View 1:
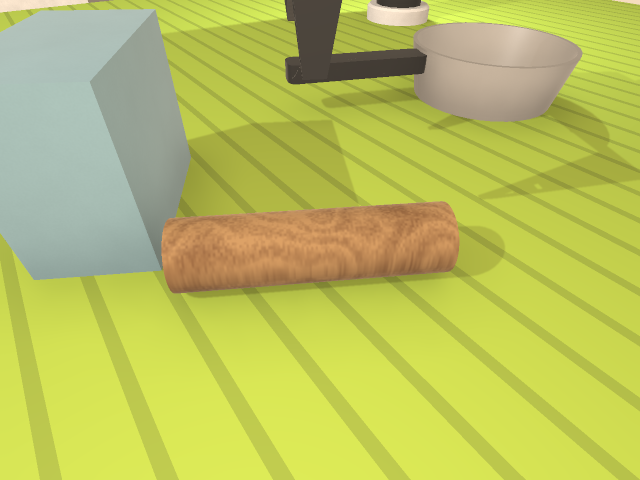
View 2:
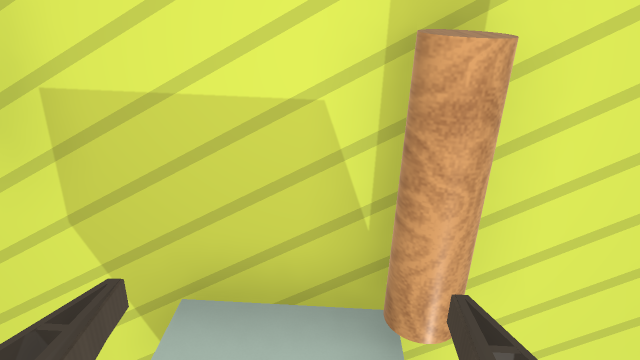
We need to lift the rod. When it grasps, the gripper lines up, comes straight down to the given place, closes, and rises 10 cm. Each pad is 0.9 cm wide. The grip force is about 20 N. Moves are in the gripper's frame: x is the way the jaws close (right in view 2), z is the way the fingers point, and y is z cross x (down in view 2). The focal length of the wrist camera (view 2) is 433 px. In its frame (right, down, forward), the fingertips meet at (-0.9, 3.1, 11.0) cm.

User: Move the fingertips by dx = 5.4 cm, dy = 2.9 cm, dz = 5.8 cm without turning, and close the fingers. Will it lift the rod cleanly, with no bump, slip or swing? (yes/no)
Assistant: no
